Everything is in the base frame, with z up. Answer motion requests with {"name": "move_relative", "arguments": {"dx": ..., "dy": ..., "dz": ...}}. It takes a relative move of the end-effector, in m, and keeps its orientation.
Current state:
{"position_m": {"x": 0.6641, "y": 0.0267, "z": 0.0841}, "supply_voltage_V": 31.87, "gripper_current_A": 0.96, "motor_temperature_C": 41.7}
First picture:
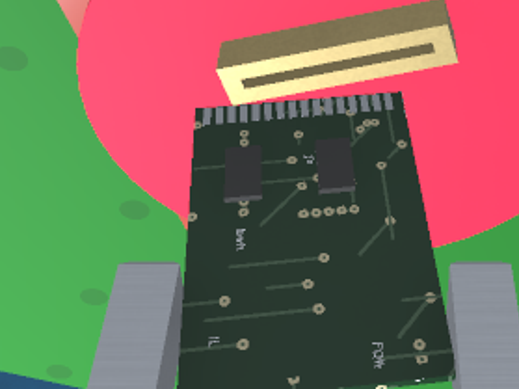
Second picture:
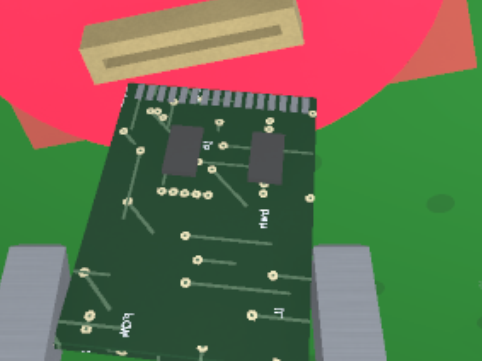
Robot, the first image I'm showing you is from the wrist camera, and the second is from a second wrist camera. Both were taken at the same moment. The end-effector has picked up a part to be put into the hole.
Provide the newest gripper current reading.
0.96 A
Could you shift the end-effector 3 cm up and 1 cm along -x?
{"name": "move_relative", "arguments": {"dx": -0.0100, "dy": 0.0000, "dz": 0.0300}}
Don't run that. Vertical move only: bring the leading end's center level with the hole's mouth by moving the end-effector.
{"name": "move_relative", "arguments": {"dx": 0.0000, "dy": 0.0000, "dz": -0.0100}}
